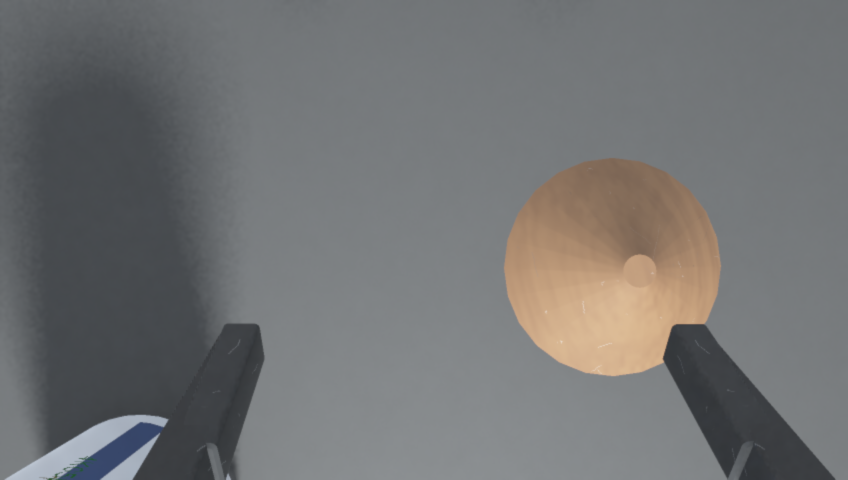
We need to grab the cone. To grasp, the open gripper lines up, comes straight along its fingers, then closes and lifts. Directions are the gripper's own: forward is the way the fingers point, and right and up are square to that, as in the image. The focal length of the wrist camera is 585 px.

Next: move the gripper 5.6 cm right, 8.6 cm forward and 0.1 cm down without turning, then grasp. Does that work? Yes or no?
No

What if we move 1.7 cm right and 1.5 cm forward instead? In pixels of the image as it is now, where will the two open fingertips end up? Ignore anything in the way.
[363, 293] and [721, 294]

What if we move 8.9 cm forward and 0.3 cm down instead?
[326, 165] and [559, 166]
